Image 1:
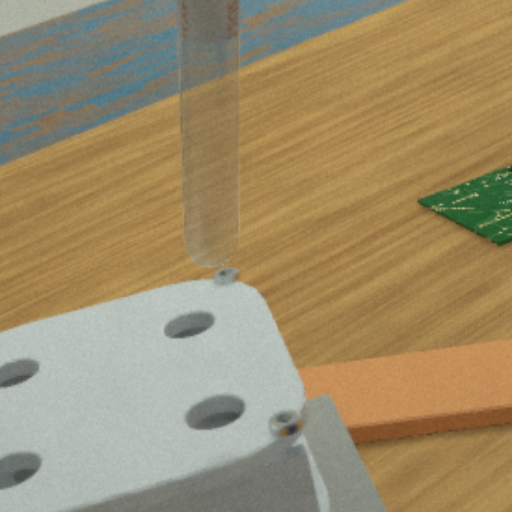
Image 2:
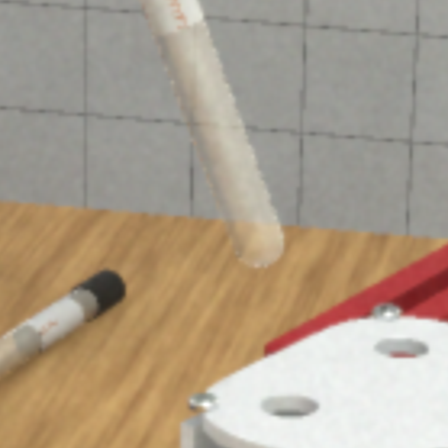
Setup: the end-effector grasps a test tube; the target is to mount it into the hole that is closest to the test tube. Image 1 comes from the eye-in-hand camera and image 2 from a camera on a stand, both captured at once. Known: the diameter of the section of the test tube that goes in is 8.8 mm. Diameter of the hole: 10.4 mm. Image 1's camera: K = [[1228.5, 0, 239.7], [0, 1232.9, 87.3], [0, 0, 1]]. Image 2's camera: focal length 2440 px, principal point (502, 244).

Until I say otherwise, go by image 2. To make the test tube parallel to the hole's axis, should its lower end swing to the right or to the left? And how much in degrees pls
left, 21°

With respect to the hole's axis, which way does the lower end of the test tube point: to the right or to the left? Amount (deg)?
right, 21°

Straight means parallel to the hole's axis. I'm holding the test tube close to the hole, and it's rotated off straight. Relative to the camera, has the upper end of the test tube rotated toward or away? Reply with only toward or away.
away

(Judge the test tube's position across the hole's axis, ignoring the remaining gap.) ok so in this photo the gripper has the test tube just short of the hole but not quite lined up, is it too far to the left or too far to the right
too far to the left

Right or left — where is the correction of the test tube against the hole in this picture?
Right

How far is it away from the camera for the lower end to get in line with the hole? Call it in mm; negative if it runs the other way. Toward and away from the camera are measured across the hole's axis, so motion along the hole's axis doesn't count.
3.1

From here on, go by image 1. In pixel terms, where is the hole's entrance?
(214, 411)

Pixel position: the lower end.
(211, 259)

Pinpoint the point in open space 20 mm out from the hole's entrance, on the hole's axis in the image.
(188, 304)

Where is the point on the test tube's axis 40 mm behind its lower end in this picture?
(208, 47)

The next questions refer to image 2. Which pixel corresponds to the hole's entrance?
(289, 404)

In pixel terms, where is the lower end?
(266, 264)

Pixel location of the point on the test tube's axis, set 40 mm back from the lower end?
(185, 44)

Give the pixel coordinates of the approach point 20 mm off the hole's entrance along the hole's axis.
(292, 298)

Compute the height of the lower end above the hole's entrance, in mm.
27.3 mm

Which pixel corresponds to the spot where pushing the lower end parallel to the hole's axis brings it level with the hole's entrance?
(262, 411)

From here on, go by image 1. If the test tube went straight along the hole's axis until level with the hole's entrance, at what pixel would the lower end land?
(247, 408)

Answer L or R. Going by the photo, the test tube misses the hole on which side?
R

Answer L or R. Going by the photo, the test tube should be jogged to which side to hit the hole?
L
